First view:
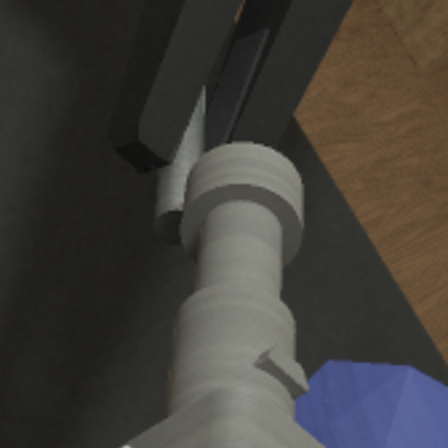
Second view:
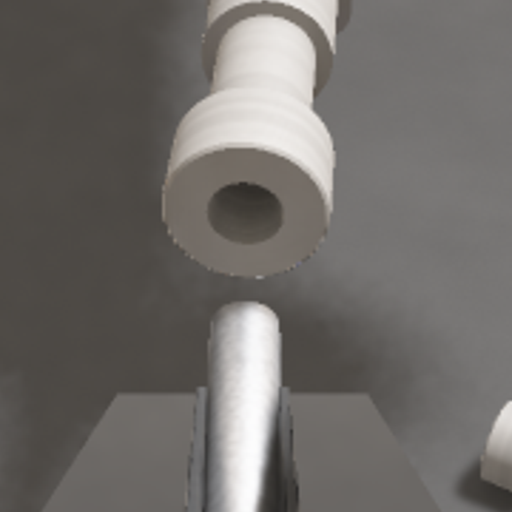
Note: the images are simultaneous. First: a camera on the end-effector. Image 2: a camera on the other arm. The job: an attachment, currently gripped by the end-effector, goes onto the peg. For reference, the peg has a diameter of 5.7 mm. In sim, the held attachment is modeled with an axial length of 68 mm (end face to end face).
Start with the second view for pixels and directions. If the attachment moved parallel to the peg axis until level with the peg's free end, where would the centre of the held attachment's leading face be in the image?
(245, 224)
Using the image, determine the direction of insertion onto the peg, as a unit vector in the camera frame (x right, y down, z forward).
[0.01, 0.57, -0.82]
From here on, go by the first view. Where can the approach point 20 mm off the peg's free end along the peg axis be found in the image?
(170, 349)
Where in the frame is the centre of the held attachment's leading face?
(244, 189)
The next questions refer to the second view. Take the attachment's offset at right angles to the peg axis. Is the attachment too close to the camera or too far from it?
Too close
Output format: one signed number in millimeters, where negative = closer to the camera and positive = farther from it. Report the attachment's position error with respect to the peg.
-10.7
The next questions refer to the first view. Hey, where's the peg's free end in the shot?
(177, 227)
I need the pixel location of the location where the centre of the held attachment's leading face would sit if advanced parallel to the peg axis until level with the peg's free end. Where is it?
(244, 181)
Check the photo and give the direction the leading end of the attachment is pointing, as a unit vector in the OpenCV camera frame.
[0.06, -0.61, 0.79]
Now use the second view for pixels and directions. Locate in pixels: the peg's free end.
(244, 327)
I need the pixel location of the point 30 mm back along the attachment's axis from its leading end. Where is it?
(271, 23)
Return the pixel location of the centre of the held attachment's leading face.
(245, 213)
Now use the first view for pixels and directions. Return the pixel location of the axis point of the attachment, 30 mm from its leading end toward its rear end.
(231, 373)
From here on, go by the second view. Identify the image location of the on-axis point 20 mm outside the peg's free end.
(247, 185)
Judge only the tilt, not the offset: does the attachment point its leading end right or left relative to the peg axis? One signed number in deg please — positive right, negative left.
-4
